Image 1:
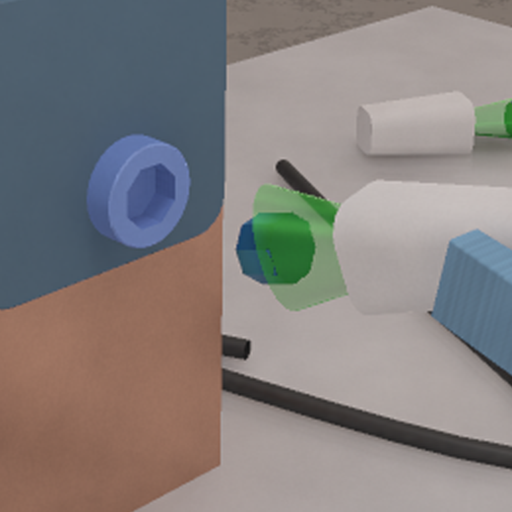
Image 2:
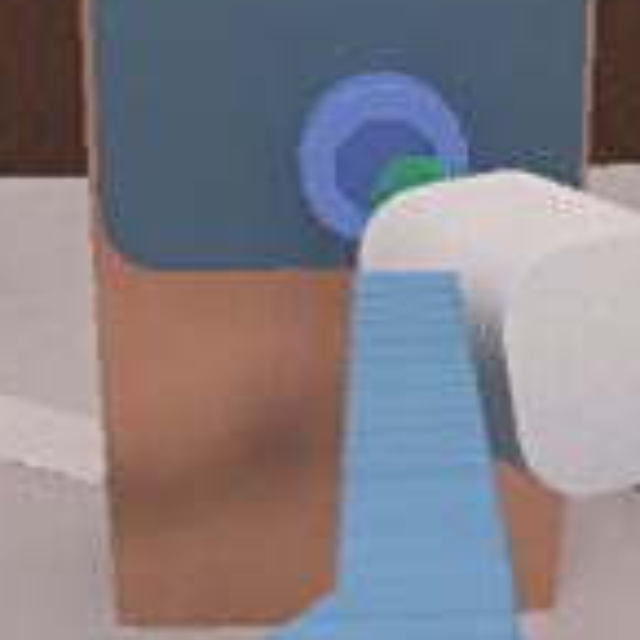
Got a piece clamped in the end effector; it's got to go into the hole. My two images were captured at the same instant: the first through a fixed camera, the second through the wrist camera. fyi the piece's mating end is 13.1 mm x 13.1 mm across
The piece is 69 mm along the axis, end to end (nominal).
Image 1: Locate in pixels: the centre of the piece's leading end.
(258, 248)
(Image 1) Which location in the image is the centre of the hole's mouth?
(151, 196)
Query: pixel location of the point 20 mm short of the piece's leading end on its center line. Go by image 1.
(336, 248)
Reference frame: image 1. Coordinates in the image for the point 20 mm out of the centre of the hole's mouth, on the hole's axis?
(218, 224)
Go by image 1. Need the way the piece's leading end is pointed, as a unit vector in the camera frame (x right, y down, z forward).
[-0.77, -0.01, 0.63]
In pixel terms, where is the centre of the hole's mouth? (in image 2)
(385, 167)
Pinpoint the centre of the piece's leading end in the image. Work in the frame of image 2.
(414, 268)
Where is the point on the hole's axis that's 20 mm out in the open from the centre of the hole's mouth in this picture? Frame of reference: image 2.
(402, 219)
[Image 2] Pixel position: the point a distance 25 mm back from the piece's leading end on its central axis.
(467, 292)
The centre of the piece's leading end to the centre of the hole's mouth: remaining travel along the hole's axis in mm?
31.3 mm
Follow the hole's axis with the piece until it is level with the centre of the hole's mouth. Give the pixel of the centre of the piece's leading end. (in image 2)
(385, 179)
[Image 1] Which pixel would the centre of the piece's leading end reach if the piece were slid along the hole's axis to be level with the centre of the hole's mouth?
(151, 203)
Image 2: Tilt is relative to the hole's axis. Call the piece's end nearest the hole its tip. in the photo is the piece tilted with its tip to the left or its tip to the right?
left
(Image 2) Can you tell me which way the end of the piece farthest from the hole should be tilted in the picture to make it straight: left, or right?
Left
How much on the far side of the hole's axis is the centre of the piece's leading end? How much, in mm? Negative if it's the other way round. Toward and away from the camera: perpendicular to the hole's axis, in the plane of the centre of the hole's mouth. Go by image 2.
1.6
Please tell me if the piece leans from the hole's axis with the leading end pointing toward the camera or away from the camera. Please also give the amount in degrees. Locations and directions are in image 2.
away, 15.0°
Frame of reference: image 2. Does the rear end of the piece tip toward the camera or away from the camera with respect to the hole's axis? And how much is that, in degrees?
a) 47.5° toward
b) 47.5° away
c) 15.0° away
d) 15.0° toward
d
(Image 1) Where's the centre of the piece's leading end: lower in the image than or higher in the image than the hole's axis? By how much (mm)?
lower, 1.4 mm
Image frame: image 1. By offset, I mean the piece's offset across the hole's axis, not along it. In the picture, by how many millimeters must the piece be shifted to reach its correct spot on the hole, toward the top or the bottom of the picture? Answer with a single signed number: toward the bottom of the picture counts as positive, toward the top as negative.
-1.4 mm
